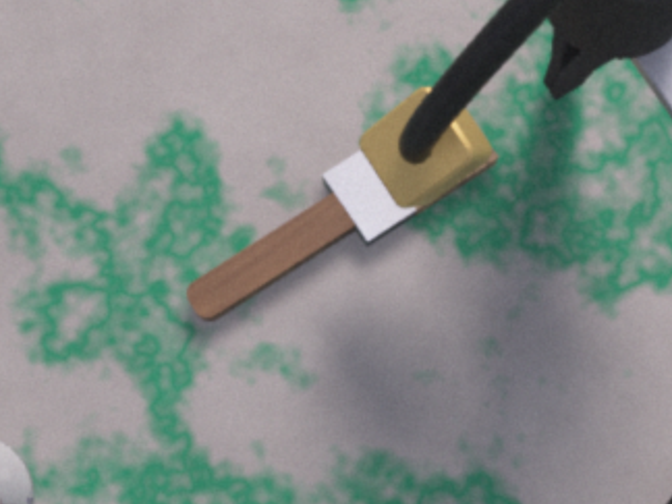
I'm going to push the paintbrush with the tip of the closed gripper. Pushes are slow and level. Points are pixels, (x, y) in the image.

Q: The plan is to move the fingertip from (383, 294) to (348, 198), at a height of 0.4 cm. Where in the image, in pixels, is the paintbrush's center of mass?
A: (353, 205)

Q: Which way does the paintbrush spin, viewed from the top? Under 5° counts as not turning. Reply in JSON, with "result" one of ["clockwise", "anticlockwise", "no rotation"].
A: {"result": "no rotation"}
